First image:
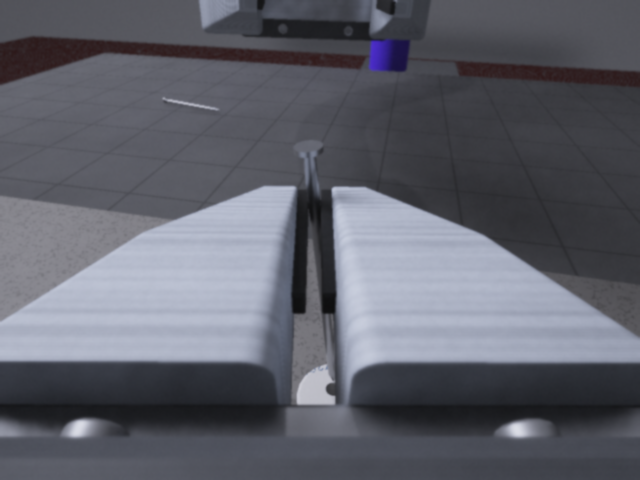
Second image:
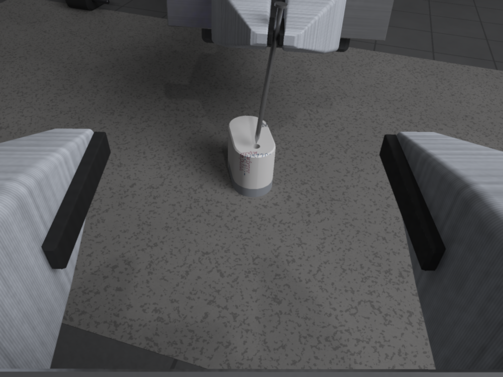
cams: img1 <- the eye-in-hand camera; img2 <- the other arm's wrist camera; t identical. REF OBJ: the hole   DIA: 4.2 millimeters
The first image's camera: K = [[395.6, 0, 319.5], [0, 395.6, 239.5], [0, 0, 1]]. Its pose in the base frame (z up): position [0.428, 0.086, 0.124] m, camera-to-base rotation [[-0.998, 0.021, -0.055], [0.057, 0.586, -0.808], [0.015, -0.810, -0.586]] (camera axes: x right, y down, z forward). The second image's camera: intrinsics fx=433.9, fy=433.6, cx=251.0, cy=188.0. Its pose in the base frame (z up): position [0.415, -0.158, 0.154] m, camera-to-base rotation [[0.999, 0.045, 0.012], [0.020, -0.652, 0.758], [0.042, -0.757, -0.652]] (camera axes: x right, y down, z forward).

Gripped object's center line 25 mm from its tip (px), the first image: (326, 318)
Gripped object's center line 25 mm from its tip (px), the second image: (264, 99)
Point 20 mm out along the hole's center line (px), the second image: (258, 111)
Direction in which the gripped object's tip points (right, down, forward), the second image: [-0.14, 0.75, 0.65]
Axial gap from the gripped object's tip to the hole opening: 0.24 cm

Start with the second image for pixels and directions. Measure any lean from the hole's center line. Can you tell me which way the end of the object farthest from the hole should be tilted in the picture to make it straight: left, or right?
Left

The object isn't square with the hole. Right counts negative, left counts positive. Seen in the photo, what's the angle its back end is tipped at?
-6°

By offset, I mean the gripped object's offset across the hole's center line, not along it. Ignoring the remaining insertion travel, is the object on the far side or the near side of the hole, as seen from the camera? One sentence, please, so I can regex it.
It is on the near side.

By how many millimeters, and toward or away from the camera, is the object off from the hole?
0.9 mm toward the camera.
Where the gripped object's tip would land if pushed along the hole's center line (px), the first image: (333, 386)
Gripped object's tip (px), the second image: (256, 143)
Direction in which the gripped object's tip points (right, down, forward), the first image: [0.08, 0.81, 0.59]
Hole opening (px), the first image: (333, 389)
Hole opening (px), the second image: (256, 146)
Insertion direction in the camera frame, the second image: [-0.04, 0.76, 0.65]

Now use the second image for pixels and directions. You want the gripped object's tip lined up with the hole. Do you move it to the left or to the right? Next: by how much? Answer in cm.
0.00 cm
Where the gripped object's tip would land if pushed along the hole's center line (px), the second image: (255, 147)
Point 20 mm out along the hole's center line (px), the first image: (335, 341)
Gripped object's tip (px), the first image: (333, 380)
